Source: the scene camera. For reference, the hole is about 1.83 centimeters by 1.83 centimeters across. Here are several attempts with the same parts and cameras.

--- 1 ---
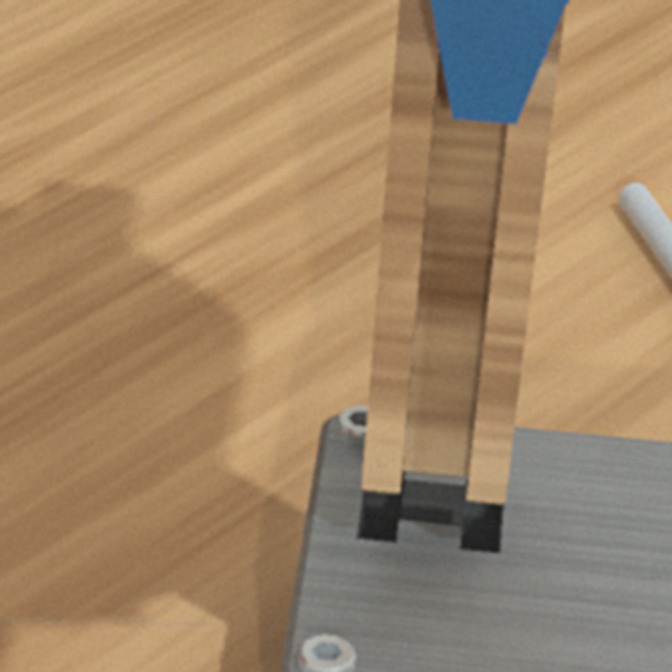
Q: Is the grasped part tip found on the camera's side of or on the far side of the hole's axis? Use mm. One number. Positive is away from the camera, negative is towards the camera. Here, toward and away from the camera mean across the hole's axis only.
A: 0.0
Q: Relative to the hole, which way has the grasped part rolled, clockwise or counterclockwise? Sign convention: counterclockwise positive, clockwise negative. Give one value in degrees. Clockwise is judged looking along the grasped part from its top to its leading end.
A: 0
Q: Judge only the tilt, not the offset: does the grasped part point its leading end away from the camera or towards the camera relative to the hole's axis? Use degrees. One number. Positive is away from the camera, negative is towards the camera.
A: 0
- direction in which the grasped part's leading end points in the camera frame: [0.01, 0.78, 0.62]

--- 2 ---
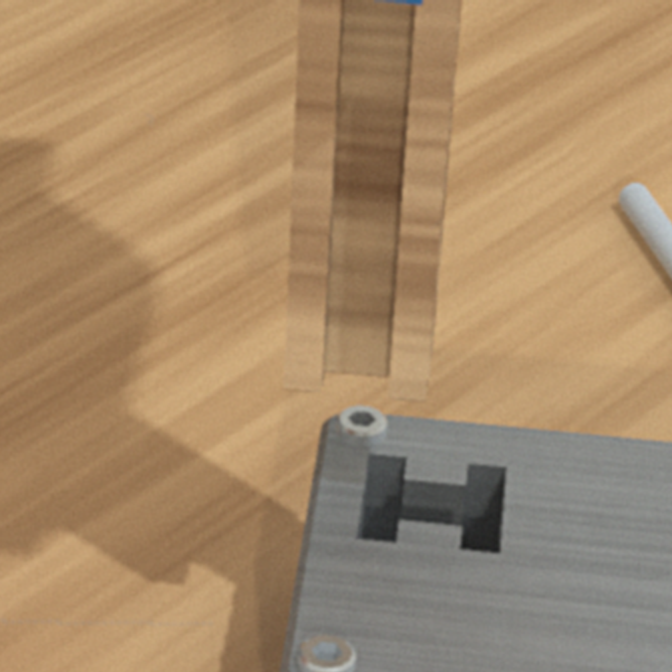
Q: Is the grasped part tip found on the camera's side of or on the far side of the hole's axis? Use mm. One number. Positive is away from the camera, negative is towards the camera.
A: 7.1
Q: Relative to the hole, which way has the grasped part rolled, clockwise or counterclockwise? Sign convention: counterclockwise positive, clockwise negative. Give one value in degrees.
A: 0
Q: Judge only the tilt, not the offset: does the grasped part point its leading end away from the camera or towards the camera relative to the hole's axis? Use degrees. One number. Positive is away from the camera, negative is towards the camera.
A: -1
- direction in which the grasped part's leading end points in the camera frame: [0.01, 0.80, 0.60]

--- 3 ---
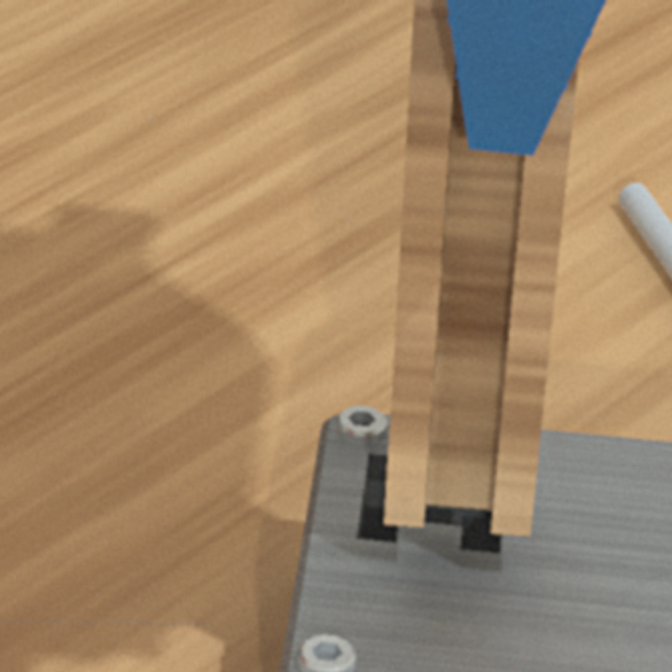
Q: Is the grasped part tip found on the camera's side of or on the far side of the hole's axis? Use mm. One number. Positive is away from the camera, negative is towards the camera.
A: -5.7
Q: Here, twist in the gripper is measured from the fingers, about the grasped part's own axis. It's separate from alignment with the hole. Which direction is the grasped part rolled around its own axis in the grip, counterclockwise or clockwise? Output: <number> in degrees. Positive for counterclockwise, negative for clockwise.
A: 0
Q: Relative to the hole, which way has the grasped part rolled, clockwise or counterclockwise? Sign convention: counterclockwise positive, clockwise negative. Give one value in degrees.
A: 0
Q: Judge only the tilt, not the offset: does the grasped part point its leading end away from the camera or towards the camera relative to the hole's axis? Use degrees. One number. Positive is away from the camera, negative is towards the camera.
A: 0
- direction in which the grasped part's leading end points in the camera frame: [0.03, 0.79, 0.62]

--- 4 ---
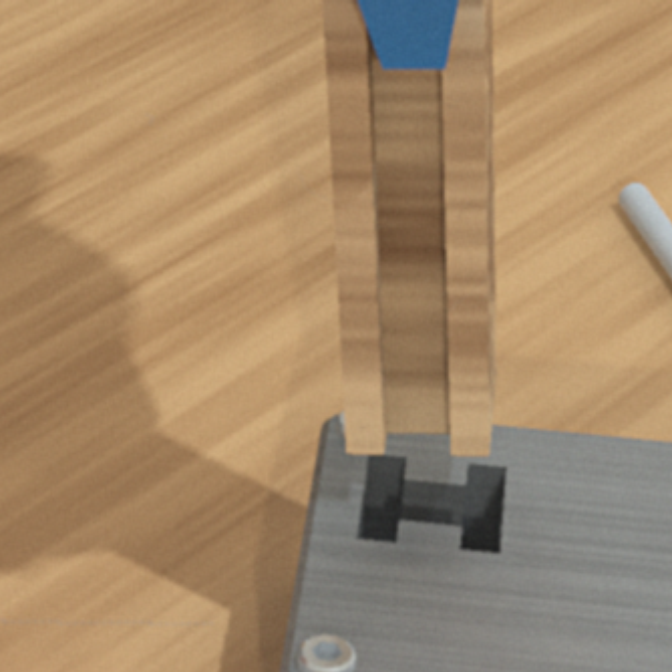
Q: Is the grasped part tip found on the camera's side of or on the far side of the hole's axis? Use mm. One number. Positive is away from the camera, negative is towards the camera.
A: 4.4
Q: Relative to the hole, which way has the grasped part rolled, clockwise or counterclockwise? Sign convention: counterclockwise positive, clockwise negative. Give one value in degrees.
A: 0
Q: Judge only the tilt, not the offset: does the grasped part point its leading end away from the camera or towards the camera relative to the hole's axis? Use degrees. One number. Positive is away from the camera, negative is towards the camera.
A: -1
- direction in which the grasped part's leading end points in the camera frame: [0.10, 0.80, 0.59]

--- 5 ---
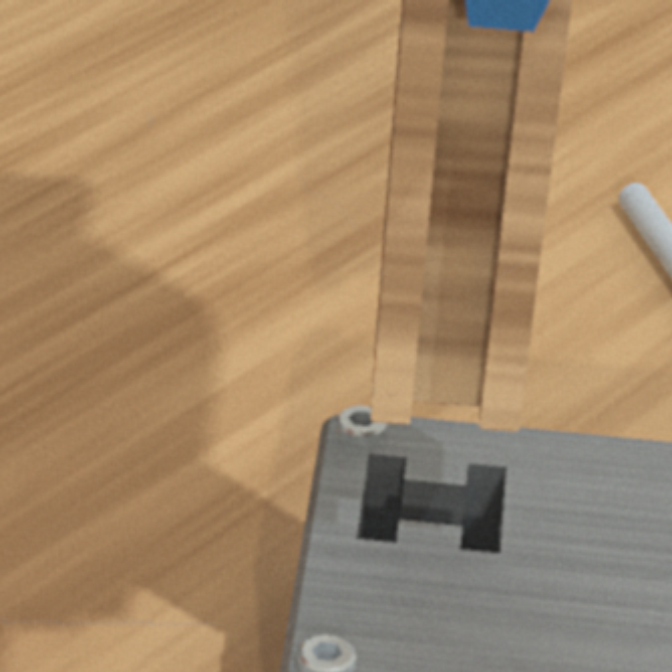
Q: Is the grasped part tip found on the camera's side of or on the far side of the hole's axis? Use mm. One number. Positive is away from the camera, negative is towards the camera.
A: -2.3
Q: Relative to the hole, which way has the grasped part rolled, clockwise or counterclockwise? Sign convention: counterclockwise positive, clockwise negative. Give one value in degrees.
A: 3
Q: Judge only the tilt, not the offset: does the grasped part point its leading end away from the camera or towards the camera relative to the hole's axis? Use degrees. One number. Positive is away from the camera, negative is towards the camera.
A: 0
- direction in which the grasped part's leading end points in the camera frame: [0.00, 0.79, 0.62]

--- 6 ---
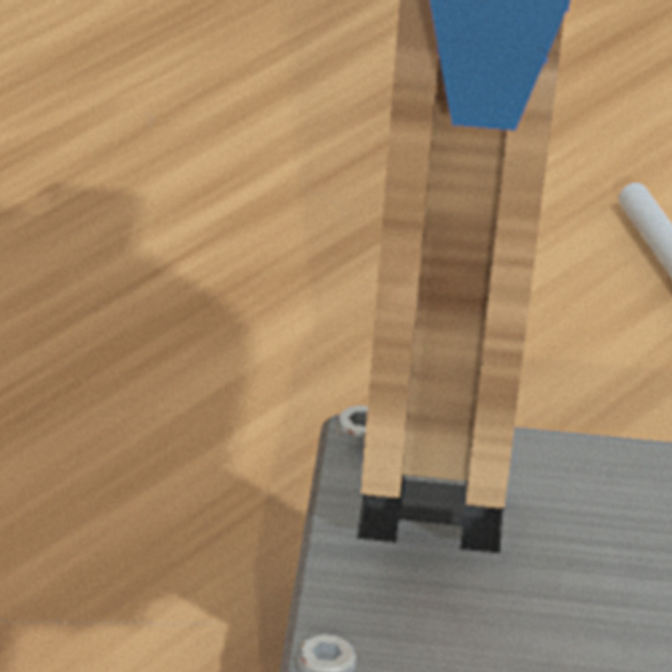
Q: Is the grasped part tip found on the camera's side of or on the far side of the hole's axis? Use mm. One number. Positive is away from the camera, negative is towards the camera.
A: 0.1
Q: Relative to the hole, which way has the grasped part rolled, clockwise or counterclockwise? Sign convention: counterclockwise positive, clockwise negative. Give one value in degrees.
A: 0
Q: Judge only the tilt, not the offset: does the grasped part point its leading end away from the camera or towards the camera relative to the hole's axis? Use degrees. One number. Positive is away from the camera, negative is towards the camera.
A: 0
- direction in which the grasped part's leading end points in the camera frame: [0.01, 0.78, 0.63]

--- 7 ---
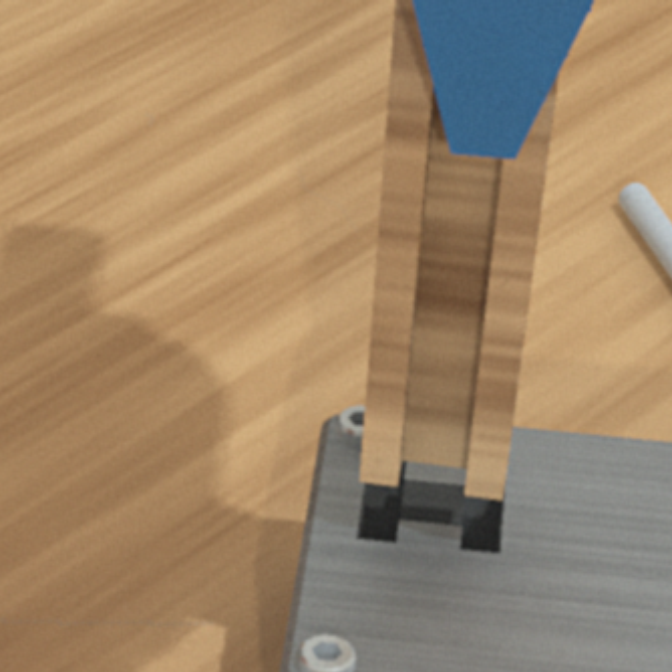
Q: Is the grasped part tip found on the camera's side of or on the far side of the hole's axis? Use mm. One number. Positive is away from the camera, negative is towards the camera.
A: -0.1
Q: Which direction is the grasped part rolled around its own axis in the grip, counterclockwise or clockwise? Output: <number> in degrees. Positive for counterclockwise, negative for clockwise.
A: -2
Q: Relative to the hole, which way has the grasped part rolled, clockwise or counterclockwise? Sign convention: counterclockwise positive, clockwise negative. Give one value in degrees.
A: -2
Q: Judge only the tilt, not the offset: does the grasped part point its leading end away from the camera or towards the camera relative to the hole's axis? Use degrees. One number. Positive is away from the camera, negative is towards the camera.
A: 7
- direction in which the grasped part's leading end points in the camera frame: [0.02, 0.70, 0.71]

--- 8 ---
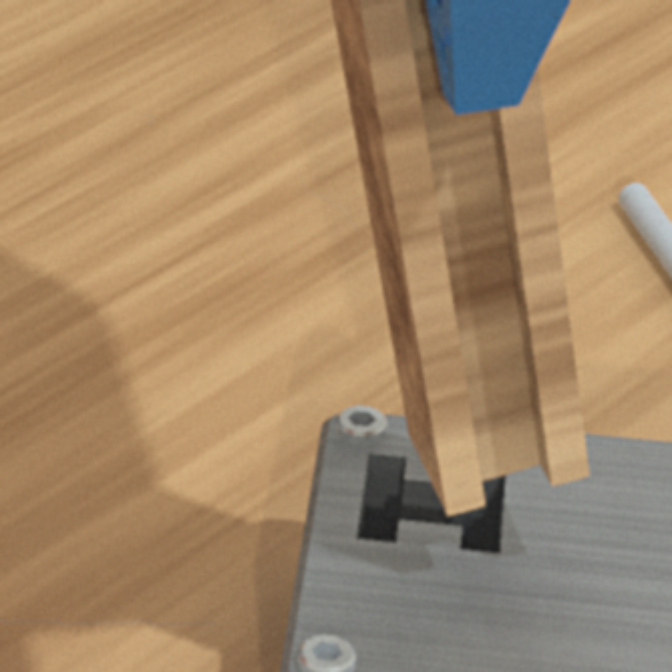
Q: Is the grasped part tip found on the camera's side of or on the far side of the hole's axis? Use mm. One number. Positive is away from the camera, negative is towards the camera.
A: -6.8
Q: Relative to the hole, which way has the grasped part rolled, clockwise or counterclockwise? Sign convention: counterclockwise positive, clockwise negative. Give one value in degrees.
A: 20
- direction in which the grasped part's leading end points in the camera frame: [0.22, 0.77, 0.60]
